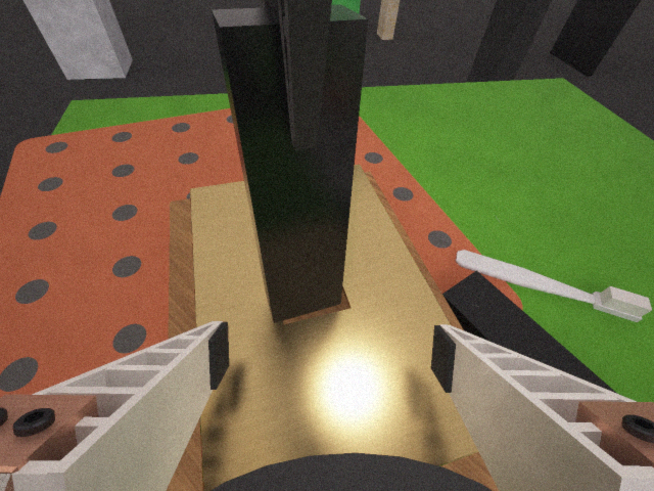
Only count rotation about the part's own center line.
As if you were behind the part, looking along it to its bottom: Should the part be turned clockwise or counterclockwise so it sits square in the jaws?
clockwise

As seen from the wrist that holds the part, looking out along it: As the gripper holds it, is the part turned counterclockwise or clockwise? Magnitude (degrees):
counterclockwise, 3°
